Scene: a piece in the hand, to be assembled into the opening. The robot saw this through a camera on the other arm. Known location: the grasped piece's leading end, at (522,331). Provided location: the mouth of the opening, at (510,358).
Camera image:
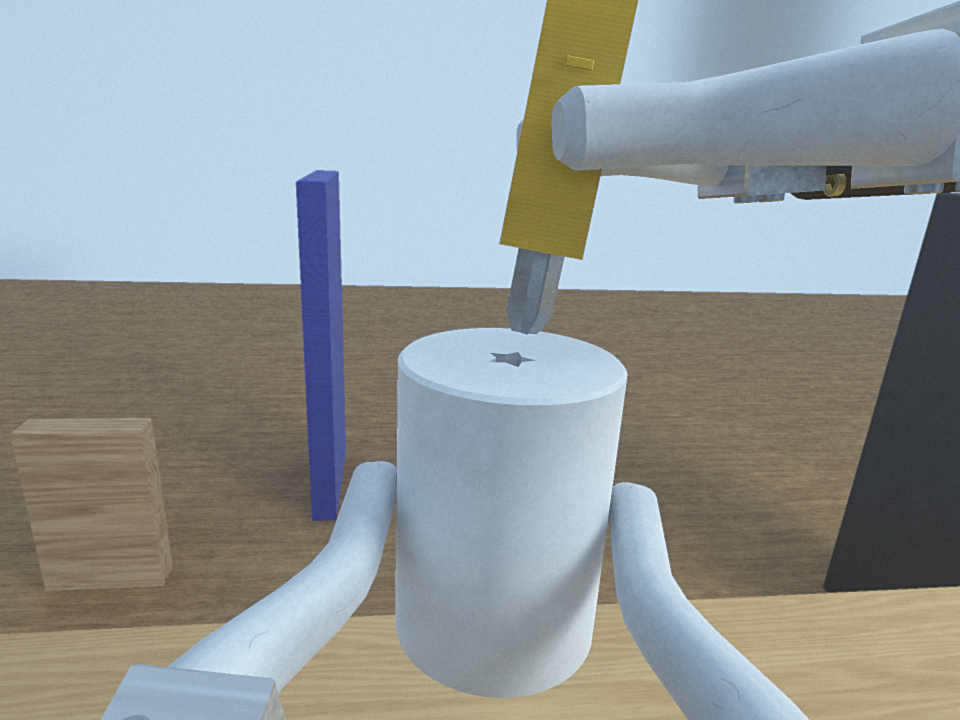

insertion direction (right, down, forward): [-0.05, 0.95, 0.32]
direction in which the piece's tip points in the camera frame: [-0.18, 0.96, 0.23]
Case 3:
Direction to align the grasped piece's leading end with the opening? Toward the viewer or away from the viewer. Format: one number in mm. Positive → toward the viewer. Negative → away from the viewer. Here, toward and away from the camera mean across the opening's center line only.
0.2
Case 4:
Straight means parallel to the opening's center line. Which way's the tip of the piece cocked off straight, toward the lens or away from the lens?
Toward
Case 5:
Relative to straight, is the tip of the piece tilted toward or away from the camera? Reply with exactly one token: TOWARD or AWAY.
TOWARD
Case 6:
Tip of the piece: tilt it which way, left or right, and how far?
7° to the right
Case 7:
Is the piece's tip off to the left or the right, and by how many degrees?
The left, 7°
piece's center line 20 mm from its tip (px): (548,205)
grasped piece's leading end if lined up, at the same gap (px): (512,331)
